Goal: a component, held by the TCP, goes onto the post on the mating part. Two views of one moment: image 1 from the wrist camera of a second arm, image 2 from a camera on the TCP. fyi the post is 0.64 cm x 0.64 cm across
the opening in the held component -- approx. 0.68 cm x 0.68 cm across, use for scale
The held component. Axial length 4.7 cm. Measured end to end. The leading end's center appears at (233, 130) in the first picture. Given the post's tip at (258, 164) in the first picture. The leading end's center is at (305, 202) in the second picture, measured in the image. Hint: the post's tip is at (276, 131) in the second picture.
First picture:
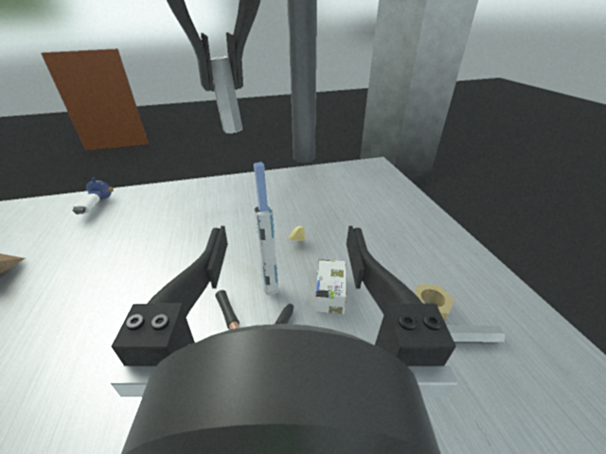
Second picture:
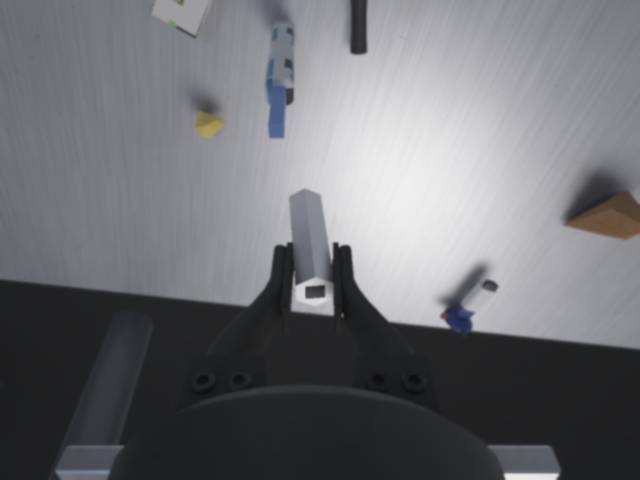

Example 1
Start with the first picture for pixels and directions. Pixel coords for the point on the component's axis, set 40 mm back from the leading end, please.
(220, 69)
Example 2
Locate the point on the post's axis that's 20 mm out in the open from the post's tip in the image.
(256, 138)
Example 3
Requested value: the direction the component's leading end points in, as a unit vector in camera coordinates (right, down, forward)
[0.10, 0.81, 0.57]
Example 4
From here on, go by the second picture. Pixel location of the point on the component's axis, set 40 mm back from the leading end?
(313, 276)
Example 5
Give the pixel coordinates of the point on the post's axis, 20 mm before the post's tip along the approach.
(274, 156)
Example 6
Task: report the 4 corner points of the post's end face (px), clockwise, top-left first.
(267, 124), (283, 123), (284, 138), (269, 138)
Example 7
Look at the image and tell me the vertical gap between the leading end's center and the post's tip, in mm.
21.3 mm
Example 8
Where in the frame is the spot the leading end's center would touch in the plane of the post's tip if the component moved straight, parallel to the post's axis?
(304, 173)
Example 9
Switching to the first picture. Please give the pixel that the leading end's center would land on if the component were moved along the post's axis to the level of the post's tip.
(237, 157)
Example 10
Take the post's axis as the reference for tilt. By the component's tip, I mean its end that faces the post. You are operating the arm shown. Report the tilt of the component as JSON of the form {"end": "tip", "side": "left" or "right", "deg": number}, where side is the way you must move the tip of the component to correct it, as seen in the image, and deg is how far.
{"end": "tip", "side": "left", "deg": 4}
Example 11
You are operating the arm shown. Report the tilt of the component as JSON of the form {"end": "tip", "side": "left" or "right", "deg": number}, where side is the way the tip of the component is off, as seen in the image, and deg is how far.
{"end": "tip", "side": "right", "deg": 4}
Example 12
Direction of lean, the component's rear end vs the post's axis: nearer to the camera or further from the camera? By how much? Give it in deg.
further, 2°
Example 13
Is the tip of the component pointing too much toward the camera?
Yes
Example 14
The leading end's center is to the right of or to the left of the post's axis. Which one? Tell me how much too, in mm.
left, 15.7 mm
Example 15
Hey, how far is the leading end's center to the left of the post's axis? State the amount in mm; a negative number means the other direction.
15.7
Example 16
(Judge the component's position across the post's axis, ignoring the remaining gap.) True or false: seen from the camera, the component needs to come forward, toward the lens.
True
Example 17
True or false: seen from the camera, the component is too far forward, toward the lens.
False
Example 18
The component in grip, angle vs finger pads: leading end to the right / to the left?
right
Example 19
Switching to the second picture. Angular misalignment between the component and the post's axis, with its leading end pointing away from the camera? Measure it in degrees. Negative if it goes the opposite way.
-3
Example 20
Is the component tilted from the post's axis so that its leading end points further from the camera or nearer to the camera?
nearer
